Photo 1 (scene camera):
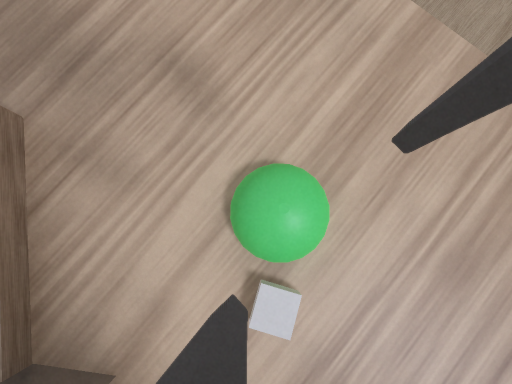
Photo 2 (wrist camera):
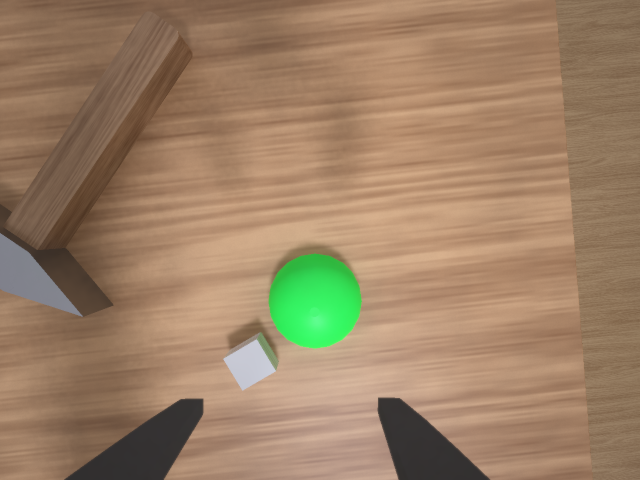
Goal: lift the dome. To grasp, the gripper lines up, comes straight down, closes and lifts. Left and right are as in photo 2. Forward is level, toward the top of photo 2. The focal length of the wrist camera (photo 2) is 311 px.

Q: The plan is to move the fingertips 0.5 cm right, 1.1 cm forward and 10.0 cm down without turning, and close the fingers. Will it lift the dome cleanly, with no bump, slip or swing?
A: No.

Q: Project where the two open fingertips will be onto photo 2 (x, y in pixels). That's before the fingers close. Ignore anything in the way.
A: (266, 304) and (357, 303)

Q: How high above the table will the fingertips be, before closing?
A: 2.2 cm
